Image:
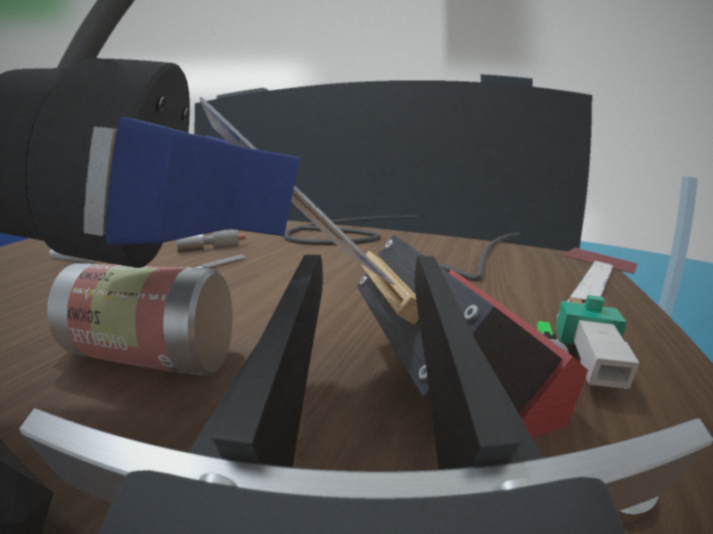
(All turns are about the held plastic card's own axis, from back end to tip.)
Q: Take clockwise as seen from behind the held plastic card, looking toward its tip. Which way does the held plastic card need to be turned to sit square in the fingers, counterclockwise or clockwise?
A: clockwise
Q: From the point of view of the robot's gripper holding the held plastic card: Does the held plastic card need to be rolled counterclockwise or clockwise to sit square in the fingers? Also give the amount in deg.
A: 7 deg clockwise
